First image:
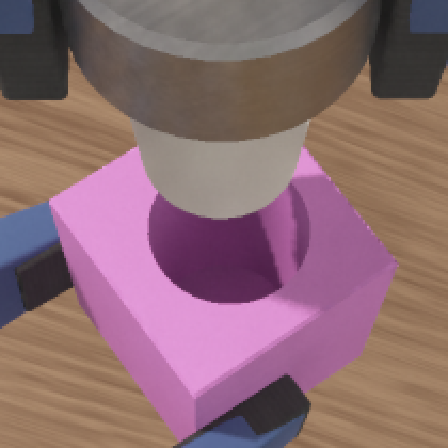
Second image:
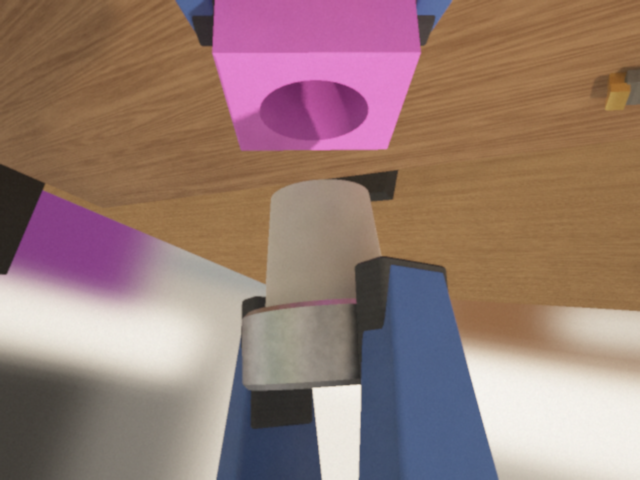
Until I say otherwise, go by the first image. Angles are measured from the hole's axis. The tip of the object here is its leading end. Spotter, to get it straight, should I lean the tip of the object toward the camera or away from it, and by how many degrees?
Away from the camera, 2°

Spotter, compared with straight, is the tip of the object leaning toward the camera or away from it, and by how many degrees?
Toward the camera, 2°

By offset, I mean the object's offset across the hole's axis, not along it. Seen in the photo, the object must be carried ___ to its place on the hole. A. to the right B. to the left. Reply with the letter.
A

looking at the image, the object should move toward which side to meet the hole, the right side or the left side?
the right side
